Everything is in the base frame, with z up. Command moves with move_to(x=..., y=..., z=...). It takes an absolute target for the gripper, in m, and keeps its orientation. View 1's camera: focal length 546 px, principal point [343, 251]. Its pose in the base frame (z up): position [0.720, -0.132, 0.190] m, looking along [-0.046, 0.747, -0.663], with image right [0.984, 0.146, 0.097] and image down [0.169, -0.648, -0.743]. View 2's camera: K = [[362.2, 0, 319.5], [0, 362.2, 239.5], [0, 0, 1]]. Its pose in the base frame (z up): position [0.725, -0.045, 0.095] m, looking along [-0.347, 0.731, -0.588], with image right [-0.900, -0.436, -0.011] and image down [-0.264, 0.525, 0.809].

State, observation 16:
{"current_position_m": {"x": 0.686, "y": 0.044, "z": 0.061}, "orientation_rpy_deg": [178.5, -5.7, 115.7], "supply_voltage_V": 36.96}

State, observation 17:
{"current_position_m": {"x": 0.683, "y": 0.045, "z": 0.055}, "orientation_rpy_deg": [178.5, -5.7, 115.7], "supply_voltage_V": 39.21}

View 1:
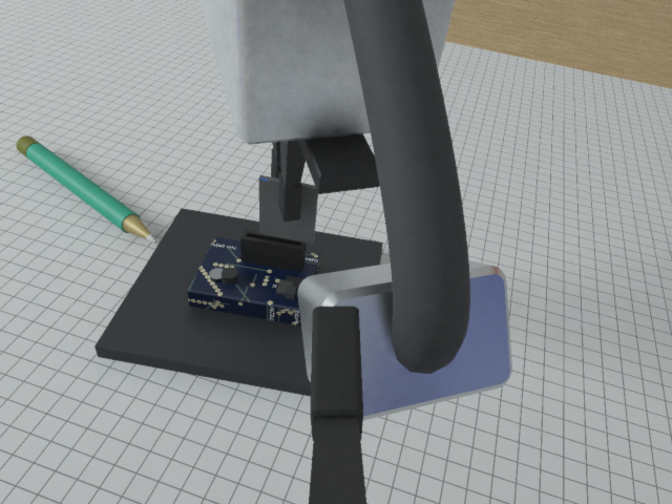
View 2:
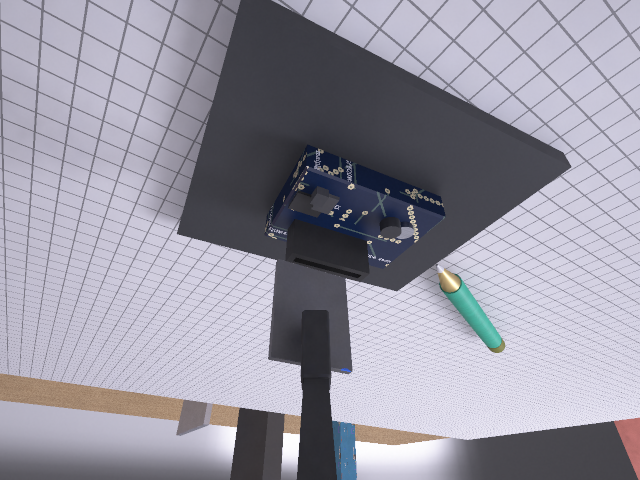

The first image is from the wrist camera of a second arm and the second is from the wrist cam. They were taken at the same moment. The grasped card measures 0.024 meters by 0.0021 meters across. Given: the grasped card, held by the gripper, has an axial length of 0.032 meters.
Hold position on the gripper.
move_to(x=0.683, y=0.045, z=0.055)
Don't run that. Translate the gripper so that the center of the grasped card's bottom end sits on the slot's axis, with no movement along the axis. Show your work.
Now at {"x": 0.683, "y": 0.045, "z": 0.055}
Move by {"x": -0.006, "y": 0.000, "z": 0.000}
x: 0.683 - 0.006 = 0.677
y: 0.045 + 0.000 = 0.045
z: 0.055 + 0.000 = 0.055
So: move_to(x=0.677, y=0.045, z=0.055)
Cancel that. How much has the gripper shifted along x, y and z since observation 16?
{"x": -0.003, "y": 0.001, "z": -0.006}
